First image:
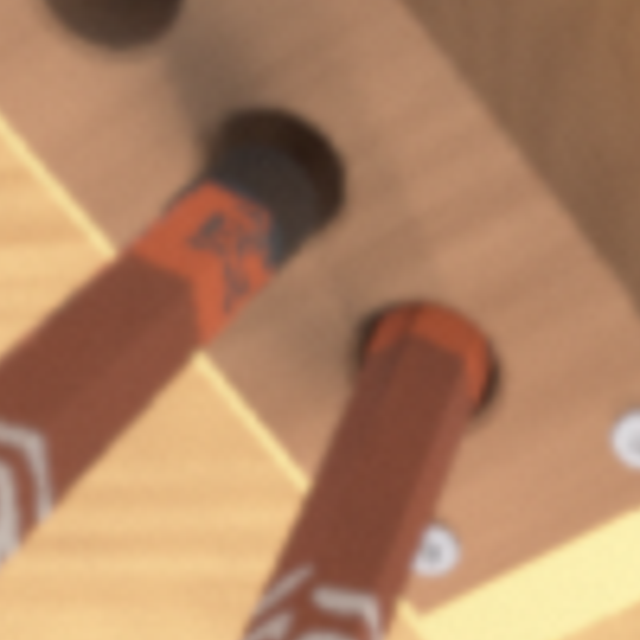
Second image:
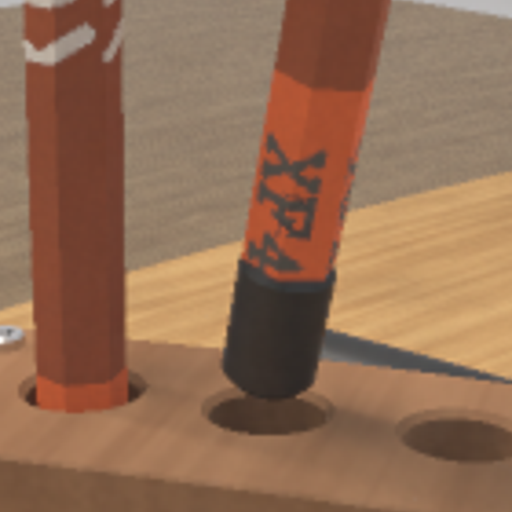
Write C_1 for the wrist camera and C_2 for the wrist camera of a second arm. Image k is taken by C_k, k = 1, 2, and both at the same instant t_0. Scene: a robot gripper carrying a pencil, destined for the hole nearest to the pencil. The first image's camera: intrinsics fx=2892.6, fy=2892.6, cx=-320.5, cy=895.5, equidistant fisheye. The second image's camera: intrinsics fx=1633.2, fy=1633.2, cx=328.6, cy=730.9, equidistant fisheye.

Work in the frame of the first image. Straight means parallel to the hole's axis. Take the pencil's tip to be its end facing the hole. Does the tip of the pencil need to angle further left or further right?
Further left
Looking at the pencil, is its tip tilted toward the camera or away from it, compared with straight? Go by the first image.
away
